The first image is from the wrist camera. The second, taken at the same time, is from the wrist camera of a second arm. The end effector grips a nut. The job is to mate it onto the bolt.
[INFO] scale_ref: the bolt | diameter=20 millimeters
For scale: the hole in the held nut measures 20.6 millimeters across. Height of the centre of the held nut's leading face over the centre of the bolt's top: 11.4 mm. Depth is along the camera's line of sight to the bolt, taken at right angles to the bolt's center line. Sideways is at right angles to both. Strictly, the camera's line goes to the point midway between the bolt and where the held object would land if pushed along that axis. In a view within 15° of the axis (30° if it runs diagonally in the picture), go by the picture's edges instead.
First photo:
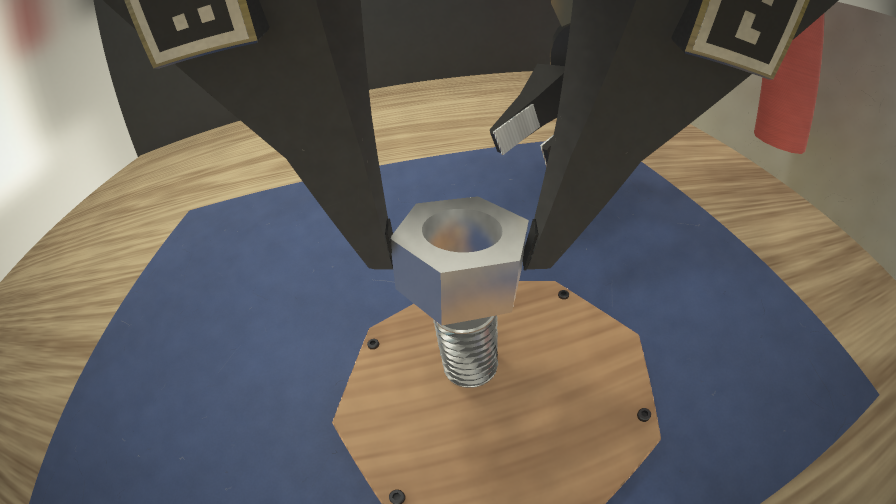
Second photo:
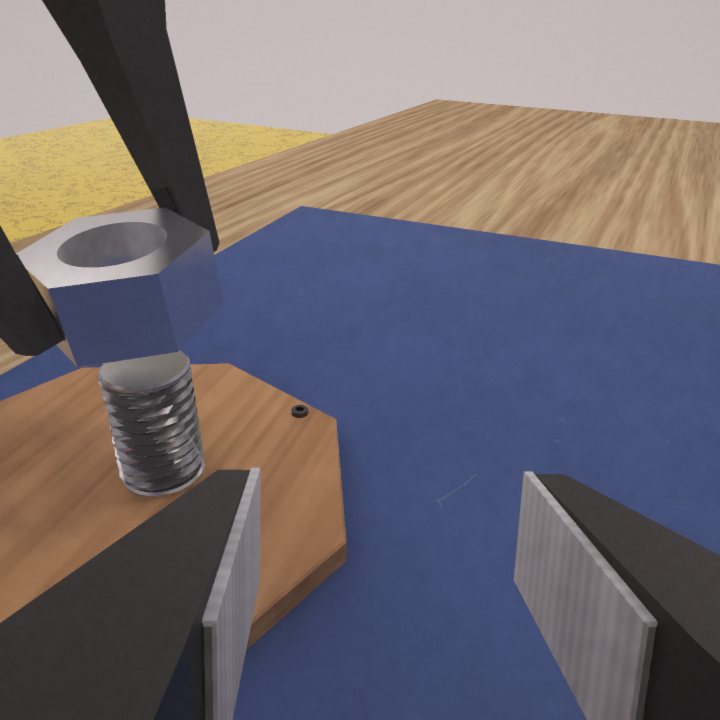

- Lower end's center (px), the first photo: (460,279)
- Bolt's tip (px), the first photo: (464,307)
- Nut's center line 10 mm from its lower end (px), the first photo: (461,250)
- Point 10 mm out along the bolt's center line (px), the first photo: (461,282)
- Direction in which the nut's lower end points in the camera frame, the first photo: [0.00, 0.81, 0.59]
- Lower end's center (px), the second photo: (135,317)
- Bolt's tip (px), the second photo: (144,365)
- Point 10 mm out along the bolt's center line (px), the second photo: (136,324)
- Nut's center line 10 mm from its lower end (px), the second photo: (122,275)
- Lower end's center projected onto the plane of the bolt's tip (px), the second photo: (143,364)
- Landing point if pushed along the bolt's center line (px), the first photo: (464,308)
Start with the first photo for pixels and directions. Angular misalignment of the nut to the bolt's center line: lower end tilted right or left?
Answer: Left
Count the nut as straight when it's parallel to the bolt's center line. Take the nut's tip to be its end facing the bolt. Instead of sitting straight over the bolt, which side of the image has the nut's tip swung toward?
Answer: Left
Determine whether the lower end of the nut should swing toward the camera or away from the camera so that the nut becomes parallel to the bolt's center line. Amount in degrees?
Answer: 0 deg
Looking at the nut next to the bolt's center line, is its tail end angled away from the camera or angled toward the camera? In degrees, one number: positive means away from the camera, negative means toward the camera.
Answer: 0
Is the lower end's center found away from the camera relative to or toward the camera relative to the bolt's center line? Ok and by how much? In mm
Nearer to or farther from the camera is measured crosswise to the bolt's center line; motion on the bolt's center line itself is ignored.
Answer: 0.2 mm toward
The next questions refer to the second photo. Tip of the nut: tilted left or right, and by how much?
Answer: Right by 5°
